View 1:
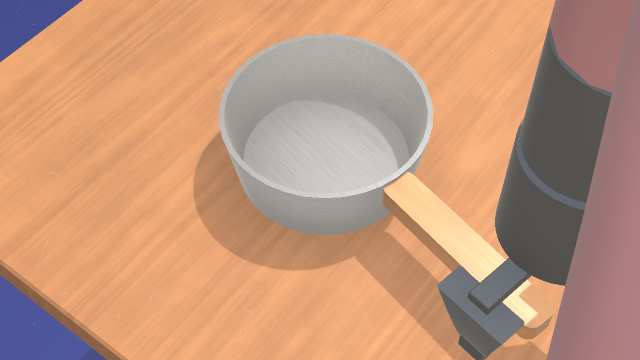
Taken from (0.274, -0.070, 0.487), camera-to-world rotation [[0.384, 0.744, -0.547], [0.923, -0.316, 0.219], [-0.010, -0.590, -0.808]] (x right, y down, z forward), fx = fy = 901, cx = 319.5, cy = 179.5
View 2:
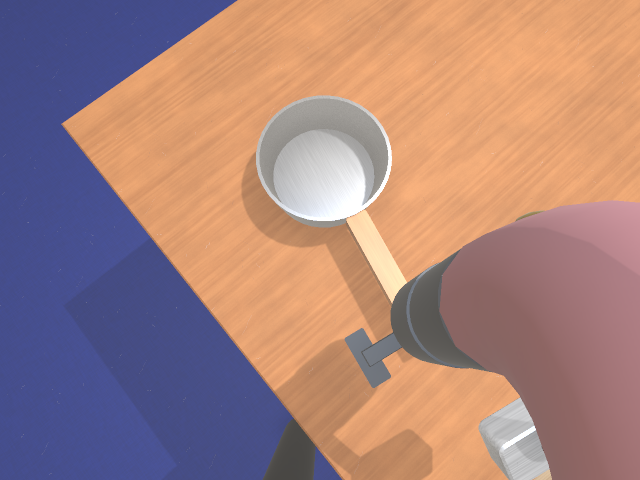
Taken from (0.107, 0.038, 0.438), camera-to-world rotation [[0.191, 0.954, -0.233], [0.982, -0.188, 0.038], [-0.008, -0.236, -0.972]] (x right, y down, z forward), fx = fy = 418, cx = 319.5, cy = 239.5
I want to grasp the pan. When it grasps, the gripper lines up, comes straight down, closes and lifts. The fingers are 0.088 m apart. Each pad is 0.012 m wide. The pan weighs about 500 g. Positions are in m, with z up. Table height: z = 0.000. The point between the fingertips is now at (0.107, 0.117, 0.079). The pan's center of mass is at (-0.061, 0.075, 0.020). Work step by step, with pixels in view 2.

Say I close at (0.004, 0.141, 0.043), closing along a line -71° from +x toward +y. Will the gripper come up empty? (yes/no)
Open fingertips: (367, 236) and (442, 193)
Their height above the table: 0.043 m
Way in: a finger hits the pan at (364, 229).
Answer: yes
